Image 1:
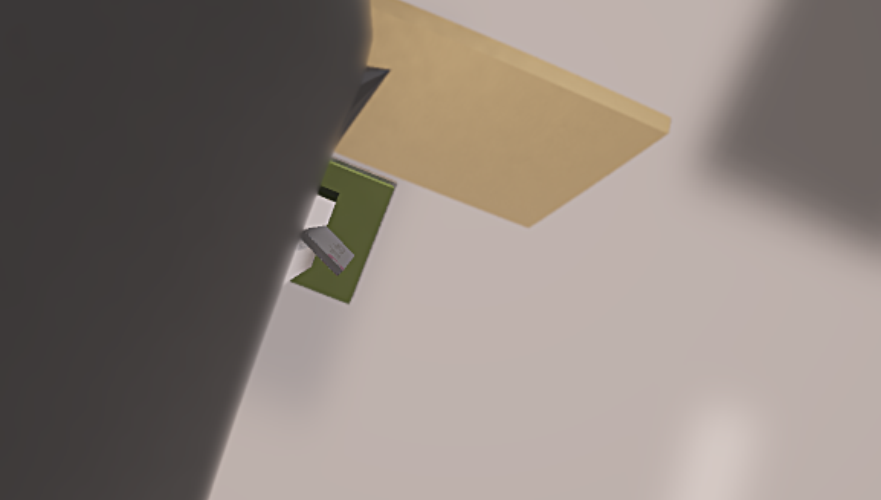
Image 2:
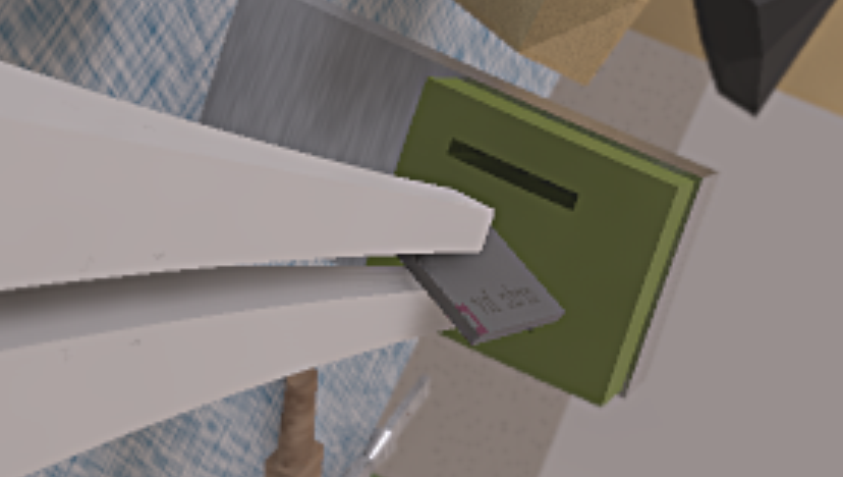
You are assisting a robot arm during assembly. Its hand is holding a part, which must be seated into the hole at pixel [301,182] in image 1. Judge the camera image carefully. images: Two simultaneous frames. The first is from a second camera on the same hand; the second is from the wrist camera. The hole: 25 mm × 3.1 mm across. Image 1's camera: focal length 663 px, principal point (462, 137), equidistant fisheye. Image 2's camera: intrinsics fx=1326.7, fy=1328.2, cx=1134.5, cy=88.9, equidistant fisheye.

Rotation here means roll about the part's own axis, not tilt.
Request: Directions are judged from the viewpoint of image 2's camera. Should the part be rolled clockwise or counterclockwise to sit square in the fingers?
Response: Counterclockwise
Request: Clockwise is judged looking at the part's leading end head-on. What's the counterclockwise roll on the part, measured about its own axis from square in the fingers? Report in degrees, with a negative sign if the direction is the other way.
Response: 24
